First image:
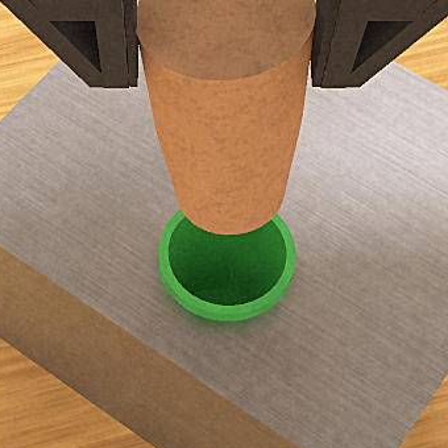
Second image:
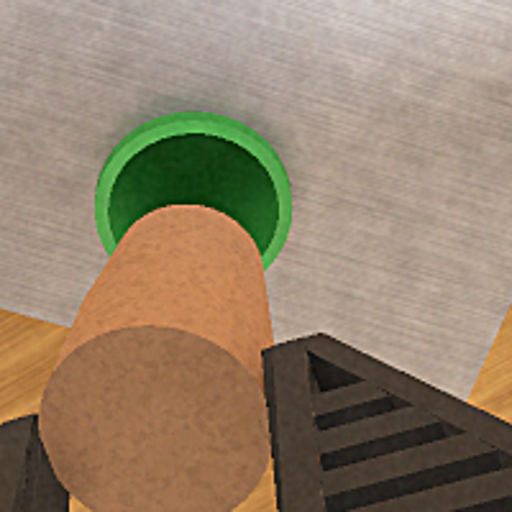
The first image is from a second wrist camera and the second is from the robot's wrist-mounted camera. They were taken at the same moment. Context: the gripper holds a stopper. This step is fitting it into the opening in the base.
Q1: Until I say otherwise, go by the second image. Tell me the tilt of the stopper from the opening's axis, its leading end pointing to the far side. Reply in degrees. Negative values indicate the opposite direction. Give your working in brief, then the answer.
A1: If it were straight, the stopper would be seen about 28° from end-on
It's seen about 26° from end-on
Its back end leans 28 - 26 = 2° to the near side, so its leading end points to the far side
Final answer: +2
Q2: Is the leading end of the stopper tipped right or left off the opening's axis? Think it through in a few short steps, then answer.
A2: Leading end at (188, 273)
20 mm back along its center line: (164, 387)
If it were straight, that would be at (191, 399)
The difference has a component of 26.8 px left
At about 13.2 px/mm, that's 26.8 / 13.2 = 2.0 mm
Its back end leans asin(2.0 / 20) = 6° that way, so its leading end points right
Final answer: right
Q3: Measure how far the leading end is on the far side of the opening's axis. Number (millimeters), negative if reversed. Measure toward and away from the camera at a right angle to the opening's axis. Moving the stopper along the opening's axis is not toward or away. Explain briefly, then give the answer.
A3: The second image: leading end at (188, 273), opening at (193, 211)
The first image: leading end at (230, 190), opening at (227, 252)
Let g be the gap along the axis, d the offset away from the second image's camera, and s the offset to the right in the second image
s ≈ -0.6 mm
In the second image it looks 5.4 mm out along the axis: 0.44 g + 0.9 d = 5.4
In the first image it looks 7.5 mm out along the axis: 0.5 g - 0.85 d - 0.14 s = 7.5
Solving: g = 13.7 mm, d = -0.7 mm
Final answer: -0.7
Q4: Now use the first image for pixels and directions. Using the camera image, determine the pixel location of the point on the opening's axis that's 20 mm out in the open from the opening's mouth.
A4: (237, 164)
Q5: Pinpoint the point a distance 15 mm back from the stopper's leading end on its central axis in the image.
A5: (227, 100)
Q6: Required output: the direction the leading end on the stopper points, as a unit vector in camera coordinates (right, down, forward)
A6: [0.08, 0.43, 0.90]
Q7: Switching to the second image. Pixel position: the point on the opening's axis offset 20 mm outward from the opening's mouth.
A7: (196, 317)
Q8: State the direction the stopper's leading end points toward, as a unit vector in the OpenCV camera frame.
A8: [0.11, -0.34, 0.93]
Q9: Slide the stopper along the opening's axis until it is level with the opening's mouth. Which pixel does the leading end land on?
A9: (186, 205)
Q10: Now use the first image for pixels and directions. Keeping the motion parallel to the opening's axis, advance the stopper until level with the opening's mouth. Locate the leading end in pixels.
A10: (224, 247)
